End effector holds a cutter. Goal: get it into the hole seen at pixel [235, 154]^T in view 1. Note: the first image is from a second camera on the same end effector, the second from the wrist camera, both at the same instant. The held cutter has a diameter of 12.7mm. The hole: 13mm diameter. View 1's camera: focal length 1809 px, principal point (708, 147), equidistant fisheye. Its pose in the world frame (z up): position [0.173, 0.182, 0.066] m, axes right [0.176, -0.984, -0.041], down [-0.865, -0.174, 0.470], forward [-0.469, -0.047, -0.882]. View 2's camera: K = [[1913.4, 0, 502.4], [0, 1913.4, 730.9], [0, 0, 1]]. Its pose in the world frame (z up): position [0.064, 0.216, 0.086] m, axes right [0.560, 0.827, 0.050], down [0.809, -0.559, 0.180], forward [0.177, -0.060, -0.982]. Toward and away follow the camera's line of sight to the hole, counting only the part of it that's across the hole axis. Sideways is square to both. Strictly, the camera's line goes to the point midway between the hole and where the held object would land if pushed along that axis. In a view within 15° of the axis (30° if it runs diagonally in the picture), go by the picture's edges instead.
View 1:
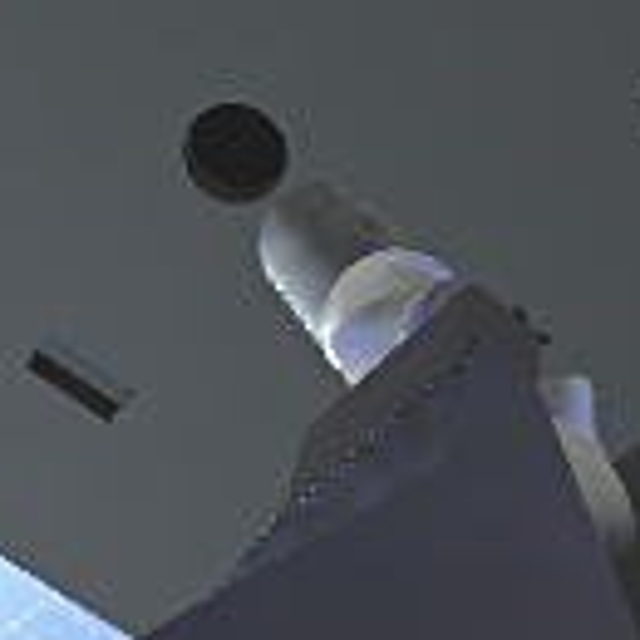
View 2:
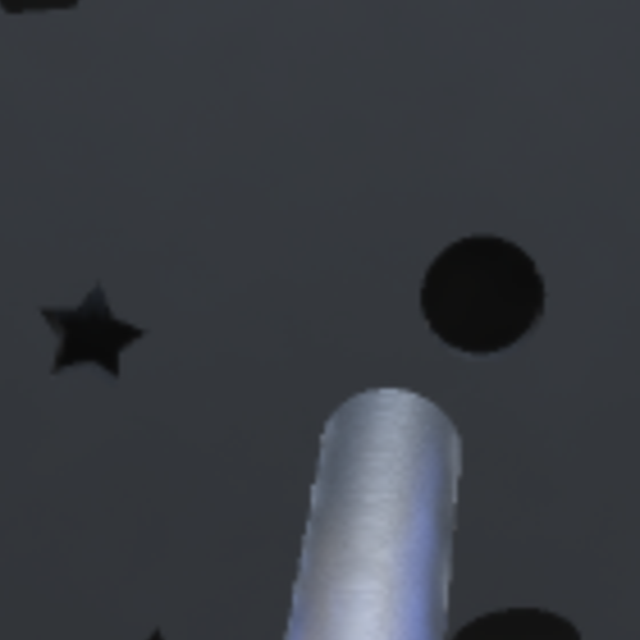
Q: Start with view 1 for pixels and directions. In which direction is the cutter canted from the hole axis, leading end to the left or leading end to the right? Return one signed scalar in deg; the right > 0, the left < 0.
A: -11

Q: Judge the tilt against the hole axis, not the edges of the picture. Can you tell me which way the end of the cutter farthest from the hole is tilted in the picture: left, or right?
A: Right

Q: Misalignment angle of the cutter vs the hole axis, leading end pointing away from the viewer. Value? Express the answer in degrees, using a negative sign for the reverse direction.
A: 19

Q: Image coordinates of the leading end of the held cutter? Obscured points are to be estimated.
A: (316, 240)

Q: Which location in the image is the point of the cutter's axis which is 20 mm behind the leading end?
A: (352, 277)

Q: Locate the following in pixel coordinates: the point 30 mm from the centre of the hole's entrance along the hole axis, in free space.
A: (185, 254)

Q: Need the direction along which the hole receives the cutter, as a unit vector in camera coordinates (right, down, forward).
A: [-0.07, -0.35, 0.94]

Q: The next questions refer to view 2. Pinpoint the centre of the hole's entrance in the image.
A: (483, 299)

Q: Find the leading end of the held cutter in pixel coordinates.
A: (392, 441)

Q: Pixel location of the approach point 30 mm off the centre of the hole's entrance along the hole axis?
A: (502, 344)

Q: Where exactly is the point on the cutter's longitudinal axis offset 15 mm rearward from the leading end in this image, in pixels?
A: (379, 536)

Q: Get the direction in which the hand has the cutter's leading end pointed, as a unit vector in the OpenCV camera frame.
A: [0.03, -0.66, 0.75]

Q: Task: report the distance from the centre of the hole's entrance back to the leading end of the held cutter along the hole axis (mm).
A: 26.7

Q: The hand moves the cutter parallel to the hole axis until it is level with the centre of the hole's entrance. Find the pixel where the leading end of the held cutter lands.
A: (389, 389)

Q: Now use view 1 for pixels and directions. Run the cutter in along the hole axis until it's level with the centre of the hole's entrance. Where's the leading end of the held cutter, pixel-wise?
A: (346, 152)

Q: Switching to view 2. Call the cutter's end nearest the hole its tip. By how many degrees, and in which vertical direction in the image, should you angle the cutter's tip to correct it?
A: 21° down

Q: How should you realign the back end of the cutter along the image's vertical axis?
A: Tilt it up
